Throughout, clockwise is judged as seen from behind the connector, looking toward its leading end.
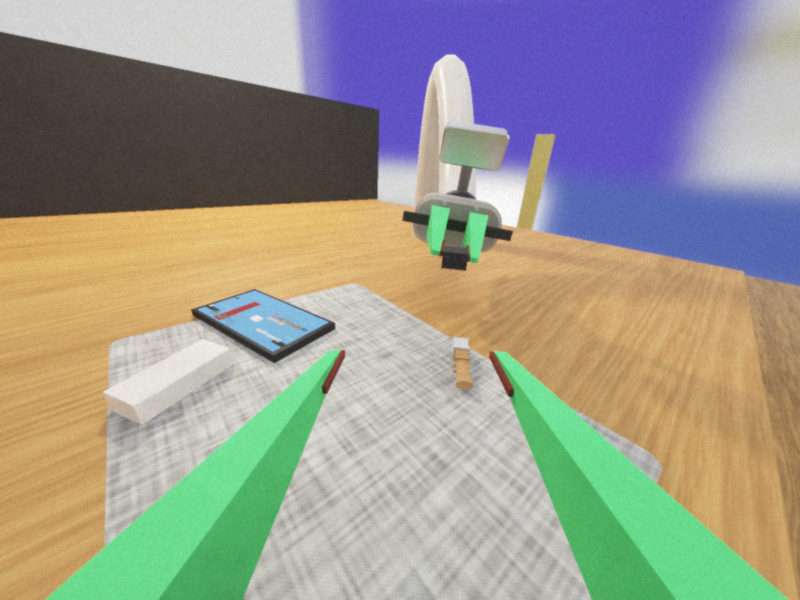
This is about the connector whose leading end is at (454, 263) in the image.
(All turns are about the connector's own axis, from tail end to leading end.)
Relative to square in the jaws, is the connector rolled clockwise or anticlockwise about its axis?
clockwise

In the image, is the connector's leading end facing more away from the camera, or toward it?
toward
